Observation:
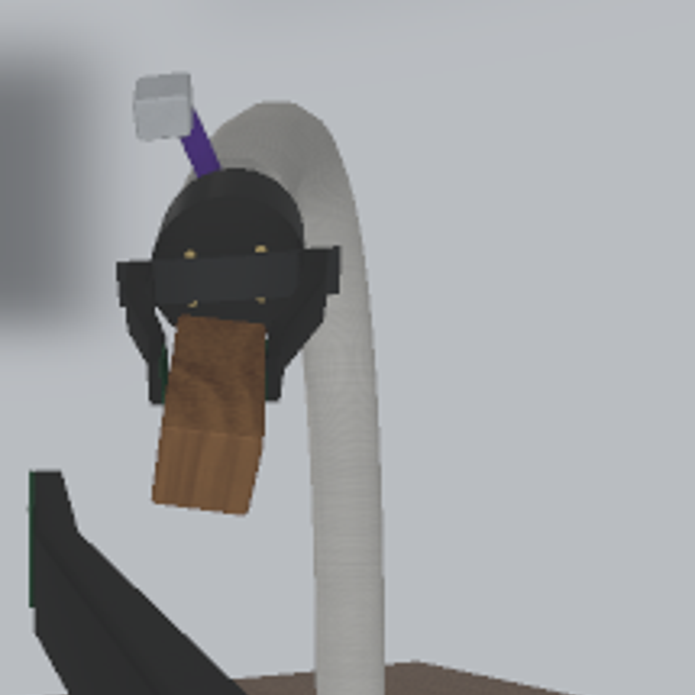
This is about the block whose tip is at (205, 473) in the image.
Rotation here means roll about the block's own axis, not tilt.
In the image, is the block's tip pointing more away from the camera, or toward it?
toward

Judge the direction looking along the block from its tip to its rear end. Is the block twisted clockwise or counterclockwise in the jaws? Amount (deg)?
11° clockwise
